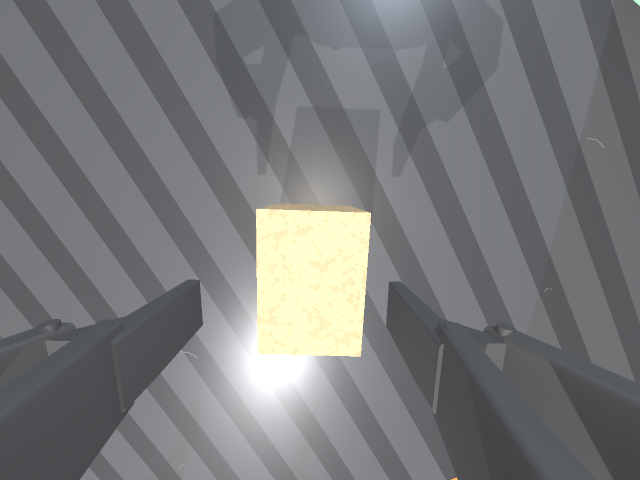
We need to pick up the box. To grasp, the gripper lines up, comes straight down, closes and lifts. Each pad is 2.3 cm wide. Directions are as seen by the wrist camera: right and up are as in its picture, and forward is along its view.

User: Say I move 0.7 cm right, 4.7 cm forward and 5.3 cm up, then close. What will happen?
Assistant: It's held firmly, and lifts cleanly.

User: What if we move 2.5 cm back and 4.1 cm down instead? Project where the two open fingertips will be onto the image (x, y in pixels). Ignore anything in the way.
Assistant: (170, 430) and (405, 431)

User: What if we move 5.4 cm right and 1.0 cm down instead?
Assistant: (315, 325) and (500, 326)

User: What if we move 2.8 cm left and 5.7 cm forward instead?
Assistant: (199, 282) and (325, 283)

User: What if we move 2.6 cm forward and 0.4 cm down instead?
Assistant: (222, 298) and (375, 299)

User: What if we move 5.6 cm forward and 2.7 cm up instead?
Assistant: (239, 243) and (365, 245)

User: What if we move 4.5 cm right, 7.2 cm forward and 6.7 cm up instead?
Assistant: (306, 190) and (421, 192)

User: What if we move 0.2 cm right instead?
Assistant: (205, 302) and (391, 304)

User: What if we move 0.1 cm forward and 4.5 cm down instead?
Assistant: (202, 396) and (386, 397)
